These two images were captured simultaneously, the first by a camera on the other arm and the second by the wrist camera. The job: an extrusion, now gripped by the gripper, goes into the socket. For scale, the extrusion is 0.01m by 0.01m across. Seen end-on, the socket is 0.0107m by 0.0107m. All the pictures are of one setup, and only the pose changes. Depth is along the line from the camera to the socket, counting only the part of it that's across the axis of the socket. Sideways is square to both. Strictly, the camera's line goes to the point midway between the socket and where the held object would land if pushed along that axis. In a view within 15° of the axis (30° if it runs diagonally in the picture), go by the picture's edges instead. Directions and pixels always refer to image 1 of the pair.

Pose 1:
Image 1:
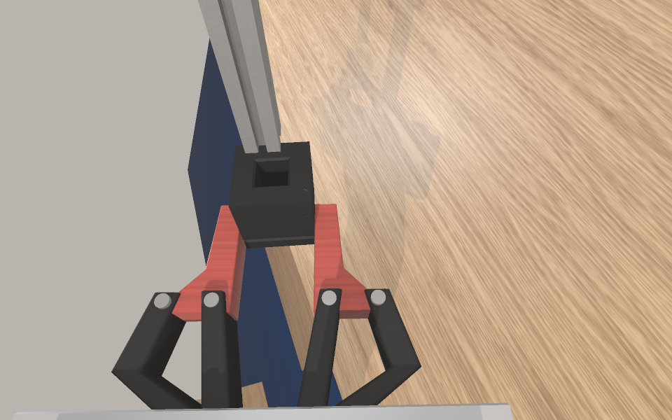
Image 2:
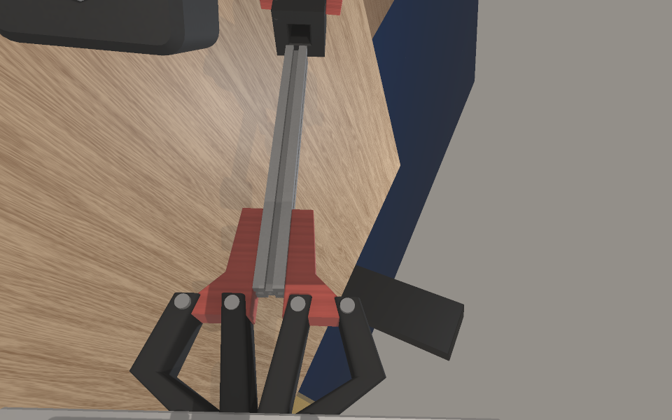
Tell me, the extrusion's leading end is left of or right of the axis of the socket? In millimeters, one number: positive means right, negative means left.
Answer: 0.0

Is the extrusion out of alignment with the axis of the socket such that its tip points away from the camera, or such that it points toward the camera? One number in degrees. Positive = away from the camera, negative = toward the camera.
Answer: 0

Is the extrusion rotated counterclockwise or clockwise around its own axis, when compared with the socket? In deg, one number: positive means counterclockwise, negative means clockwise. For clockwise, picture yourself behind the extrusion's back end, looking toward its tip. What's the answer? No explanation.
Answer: 0

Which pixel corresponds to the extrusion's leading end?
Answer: [263, 139]

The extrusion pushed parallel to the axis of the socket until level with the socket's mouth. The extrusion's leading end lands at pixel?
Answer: [271, 171]

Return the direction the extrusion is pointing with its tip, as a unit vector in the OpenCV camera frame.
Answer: [0.01, 0.56, 0.83]

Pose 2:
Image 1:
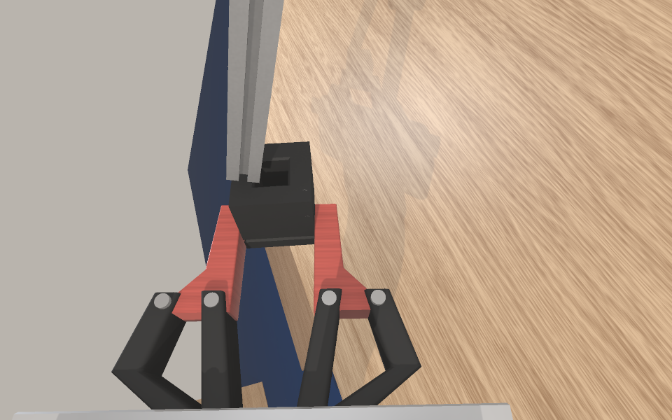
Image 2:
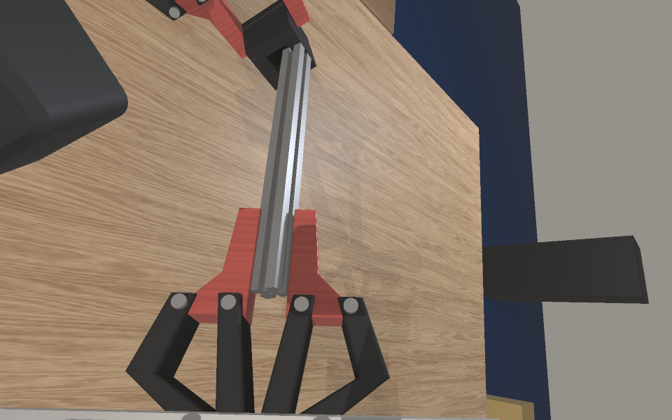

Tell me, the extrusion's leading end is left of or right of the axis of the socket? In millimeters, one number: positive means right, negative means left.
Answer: -8.1

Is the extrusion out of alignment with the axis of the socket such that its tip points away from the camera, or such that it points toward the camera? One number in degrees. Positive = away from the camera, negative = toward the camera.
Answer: 5

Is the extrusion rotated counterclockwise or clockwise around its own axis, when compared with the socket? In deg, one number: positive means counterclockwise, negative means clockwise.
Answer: 0

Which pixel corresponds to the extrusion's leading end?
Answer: [244, 168]

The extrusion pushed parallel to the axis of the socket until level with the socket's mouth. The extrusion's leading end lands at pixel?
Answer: [245, 174]

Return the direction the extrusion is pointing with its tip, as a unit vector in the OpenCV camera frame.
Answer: [-0.25, 0.54, 0.80]

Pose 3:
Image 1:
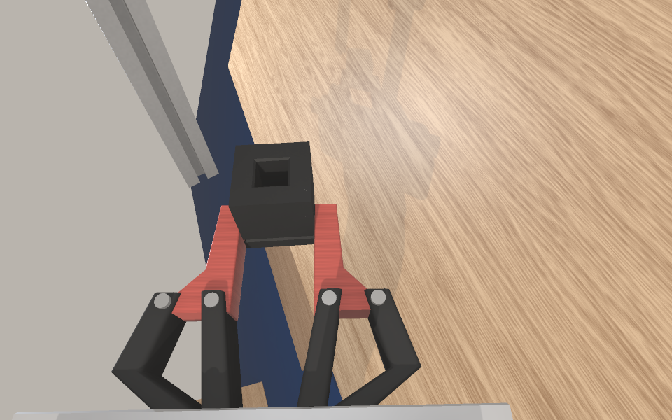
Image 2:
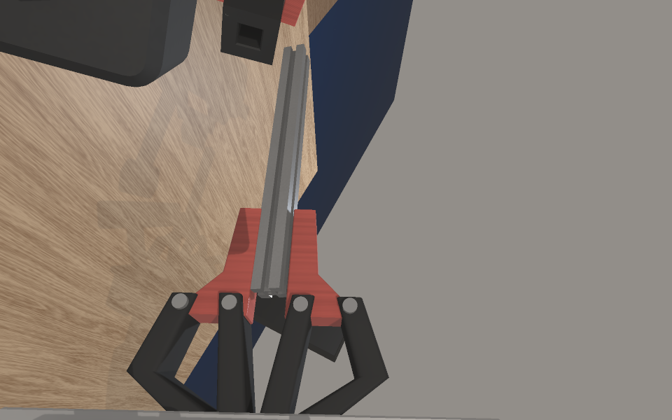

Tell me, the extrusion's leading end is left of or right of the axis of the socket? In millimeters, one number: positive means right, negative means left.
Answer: -21.5

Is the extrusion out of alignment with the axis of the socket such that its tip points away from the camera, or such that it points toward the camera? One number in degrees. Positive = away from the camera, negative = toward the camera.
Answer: 0

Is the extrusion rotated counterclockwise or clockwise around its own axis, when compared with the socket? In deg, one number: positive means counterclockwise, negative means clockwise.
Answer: 30

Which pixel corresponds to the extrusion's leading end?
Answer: [198, 170]

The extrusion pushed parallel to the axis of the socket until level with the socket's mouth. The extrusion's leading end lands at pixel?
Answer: [199, 173]

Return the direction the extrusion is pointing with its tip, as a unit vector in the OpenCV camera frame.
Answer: [0.01, 0.56, 0.83]

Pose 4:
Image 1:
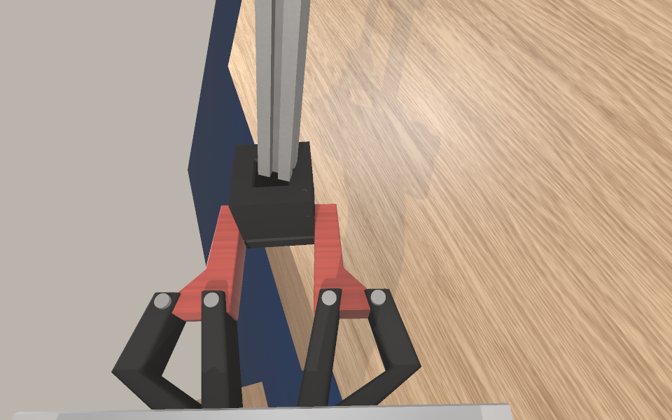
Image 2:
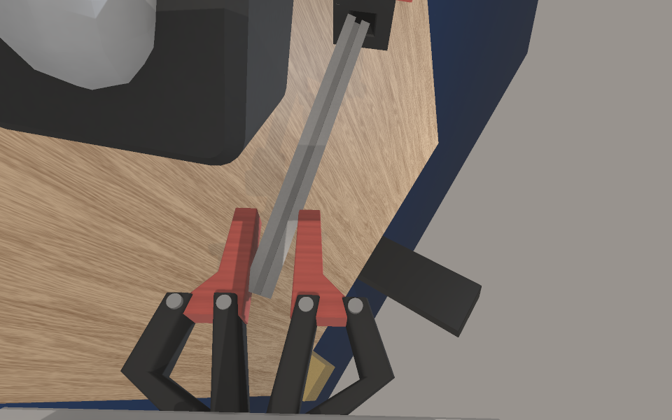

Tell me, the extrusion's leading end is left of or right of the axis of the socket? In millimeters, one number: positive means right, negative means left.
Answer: 2.4

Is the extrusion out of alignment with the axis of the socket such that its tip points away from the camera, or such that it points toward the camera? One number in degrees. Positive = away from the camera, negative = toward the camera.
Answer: -5

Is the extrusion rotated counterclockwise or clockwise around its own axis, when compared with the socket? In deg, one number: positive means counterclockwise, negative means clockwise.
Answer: -14

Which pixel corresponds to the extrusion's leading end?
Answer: [278, 167]

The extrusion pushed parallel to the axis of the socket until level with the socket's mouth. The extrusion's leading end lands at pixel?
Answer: [279, 171]

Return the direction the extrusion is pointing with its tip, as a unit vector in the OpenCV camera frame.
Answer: [-0.14, 0.67, 0.73]

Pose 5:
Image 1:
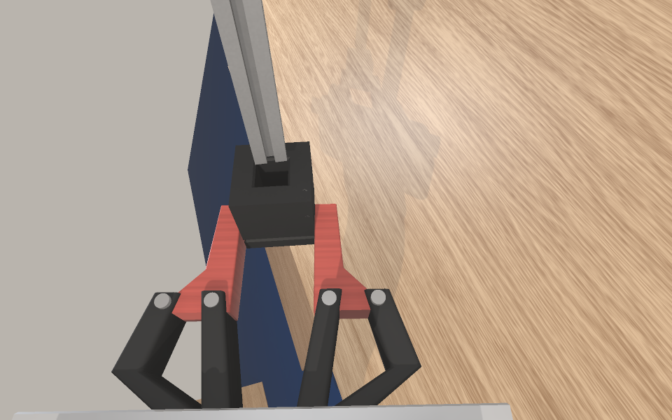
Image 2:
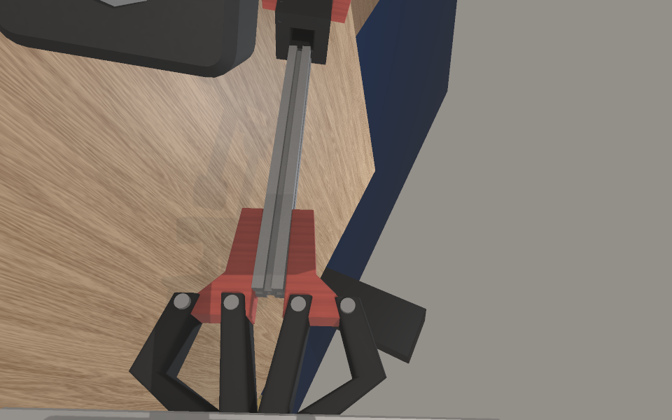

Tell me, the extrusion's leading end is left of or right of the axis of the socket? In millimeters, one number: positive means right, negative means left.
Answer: 1.1

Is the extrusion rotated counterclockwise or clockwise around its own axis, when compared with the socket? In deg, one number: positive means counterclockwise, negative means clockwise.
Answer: 6

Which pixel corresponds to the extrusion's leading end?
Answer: [270, 151]

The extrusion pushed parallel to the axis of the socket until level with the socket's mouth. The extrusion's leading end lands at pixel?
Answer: [272, 161]

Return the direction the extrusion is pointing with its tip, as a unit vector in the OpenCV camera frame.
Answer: [0.00, 0.56, 0.83]
